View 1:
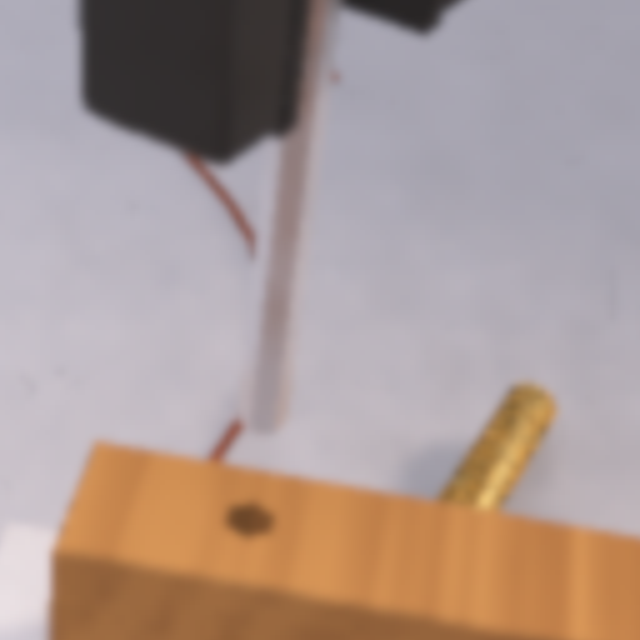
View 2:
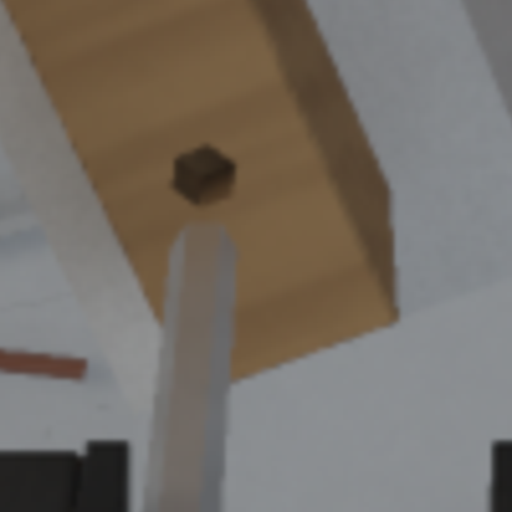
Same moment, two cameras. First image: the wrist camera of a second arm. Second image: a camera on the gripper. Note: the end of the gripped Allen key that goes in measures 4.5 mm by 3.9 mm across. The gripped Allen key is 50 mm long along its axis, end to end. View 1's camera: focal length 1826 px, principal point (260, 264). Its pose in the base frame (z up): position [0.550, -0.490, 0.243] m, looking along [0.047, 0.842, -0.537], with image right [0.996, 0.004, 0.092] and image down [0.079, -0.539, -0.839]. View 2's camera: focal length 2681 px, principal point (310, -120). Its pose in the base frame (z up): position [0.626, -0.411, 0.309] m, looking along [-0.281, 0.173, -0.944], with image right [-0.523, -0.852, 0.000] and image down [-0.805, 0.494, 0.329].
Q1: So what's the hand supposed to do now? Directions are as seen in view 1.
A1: Twist the gripped Allen key 22 degrees counterclockwise, as seen from its tail end. Shift the gripped Allen key 0.6 mm farther from the camera. Then guide it straight in.
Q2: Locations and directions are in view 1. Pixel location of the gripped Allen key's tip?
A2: (261, 422)
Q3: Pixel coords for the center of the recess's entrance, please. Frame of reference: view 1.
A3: (249, 519)
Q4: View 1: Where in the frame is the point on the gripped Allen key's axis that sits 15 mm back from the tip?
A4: (278, 280)
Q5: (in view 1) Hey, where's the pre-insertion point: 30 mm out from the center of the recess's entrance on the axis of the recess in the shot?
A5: (281, 244)
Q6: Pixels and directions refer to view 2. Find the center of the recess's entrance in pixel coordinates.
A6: (204, 176)
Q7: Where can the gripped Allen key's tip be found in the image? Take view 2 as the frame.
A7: (204, 247)
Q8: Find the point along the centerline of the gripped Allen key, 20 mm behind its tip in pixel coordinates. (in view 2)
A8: (191, 397)
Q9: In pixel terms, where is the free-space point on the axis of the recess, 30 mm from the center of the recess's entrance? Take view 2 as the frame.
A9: (185, 388)
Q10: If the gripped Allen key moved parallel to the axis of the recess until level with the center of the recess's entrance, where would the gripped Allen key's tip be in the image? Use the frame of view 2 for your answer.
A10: (210, 172)
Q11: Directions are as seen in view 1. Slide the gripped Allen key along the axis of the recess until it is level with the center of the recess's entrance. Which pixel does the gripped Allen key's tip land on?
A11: (250, 523)
